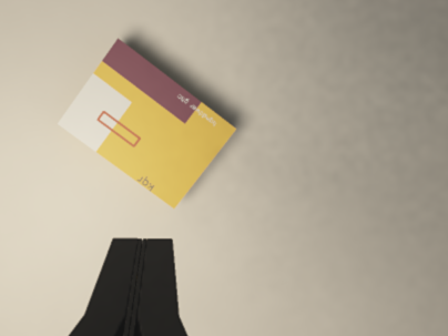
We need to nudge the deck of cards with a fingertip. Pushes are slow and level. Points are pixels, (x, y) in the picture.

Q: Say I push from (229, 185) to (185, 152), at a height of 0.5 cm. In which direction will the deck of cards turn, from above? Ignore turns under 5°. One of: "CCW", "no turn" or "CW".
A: no turn
